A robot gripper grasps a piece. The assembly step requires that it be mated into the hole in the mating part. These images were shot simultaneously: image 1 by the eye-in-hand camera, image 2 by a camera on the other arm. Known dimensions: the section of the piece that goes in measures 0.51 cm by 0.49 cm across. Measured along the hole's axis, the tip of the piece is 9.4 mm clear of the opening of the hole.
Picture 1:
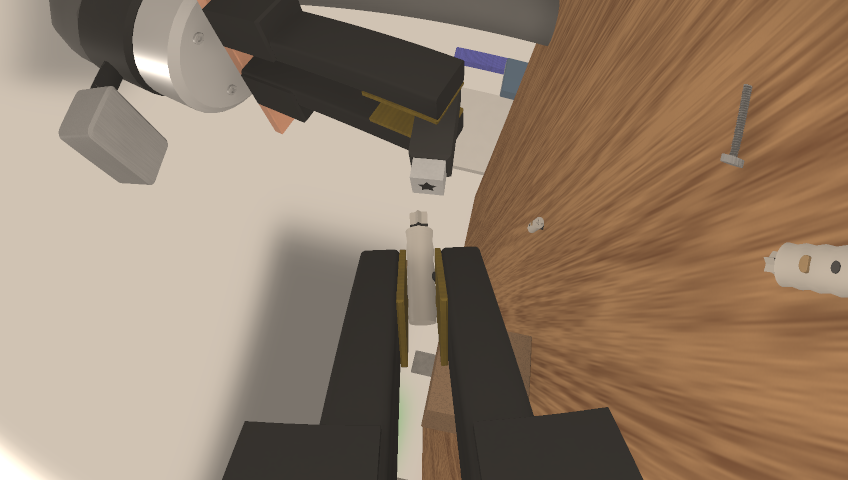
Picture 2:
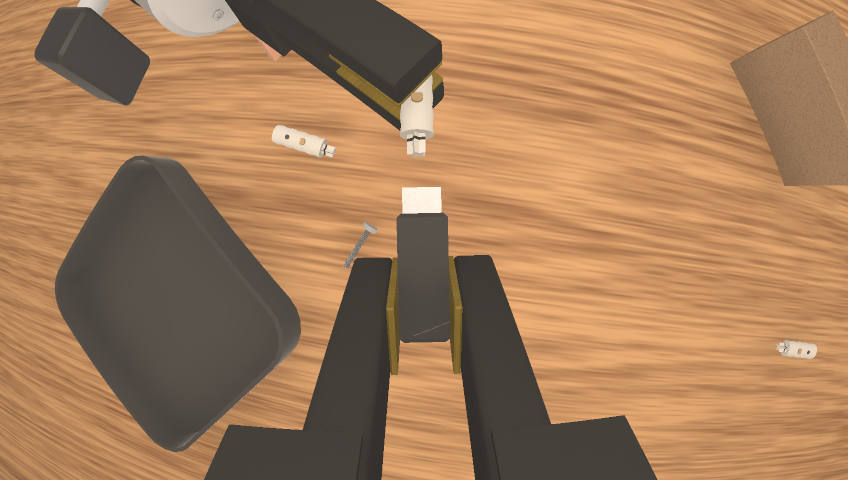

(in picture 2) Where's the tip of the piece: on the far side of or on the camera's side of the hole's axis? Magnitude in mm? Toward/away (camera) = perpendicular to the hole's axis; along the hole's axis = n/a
1.2 mm to the camera's side
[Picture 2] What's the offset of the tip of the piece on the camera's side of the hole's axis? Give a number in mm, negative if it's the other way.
1.2
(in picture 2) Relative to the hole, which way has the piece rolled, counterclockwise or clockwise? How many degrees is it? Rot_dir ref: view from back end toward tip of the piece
2° counterclockwise
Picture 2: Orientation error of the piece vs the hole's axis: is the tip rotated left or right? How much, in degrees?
0°
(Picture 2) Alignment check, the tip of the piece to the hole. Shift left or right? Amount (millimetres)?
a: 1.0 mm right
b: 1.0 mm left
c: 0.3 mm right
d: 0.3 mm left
a
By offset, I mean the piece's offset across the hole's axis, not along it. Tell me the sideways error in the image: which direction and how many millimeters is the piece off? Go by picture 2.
Left, 1.0 mm
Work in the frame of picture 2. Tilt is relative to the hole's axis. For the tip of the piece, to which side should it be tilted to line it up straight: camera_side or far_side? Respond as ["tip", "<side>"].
["tip", "far_side"]
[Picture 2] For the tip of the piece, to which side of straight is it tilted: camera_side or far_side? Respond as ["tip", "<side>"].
["tip", "camera_side"]
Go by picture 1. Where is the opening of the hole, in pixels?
[427, 186]
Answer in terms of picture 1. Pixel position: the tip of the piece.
[418, 213]
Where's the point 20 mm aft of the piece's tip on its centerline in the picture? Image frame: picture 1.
[421, 279]
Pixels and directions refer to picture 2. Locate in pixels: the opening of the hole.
[421, 189]
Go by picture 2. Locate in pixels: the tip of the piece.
[417, 154]
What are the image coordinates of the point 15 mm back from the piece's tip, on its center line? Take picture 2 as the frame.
[416, 105]
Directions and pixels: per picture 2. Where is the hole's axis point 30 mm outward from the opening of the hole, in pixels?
[419, 84]
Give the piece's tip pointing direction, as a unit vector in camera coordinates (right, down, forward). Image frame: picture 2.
[0.02, 0.99, -0.17]
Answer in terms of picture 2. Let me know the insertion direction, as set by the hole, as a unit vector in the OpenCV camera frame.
[0.02, 1.00, 0.01]
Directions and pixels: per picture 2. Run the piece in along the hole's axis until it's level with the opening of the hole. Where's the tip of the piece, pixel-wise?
[417, 188]
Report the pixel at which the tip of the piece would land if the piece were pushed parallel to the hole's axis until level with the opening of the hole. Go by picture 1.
[423, 184]
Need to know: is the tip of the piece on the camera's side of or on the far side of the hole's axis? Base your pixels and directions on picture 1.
Camera's side
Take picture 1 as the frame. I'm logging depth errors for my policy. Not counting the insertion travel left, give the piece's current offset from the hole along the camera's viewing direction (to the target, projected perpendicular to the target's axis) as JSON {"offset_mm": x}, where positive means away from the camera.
{"offset_mm": -0.8}
